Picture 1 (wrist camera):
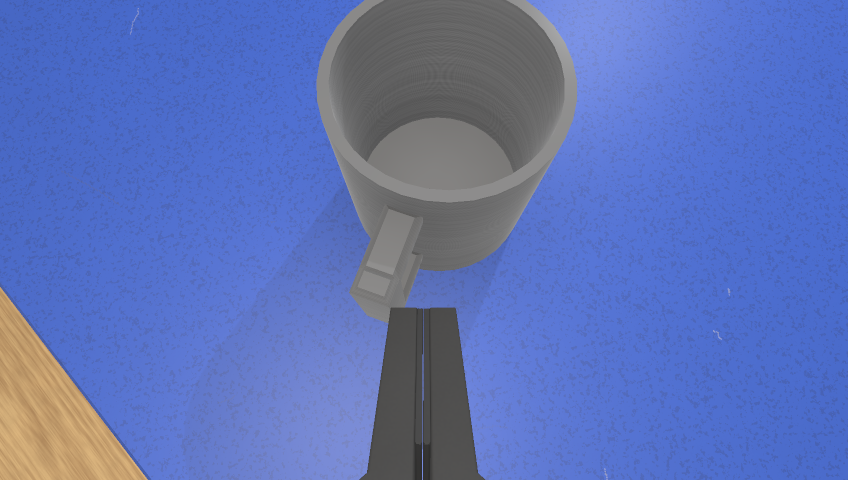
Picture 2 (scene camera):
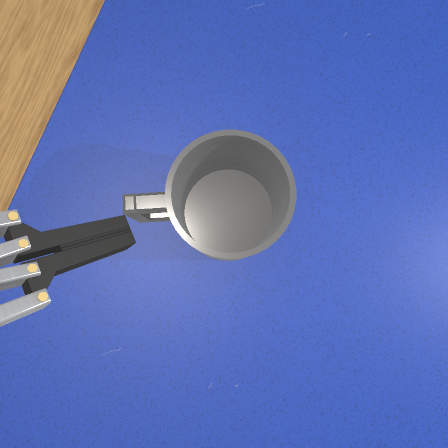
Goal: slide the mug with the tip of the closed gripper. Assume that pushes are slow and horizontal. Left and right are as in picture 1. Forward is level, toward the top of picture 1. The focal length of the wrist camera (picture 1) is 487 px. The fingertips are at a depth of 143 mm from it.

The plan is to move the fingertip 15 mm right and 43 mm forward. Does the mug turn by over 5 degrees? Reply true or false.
true

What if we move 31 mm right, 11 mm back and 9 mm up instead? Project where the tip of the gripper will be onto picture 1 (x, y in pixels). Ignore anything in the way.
[538, 364]

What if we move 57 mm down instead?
[423, 343]

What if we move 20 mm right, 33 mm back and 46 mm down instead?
[477, 434]

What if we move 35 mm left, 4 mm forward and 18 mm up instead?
[287, 304]

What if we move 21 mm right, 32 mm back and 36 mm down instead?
[483, 433]

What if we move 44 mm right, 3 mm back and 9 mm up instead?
[585, 335]
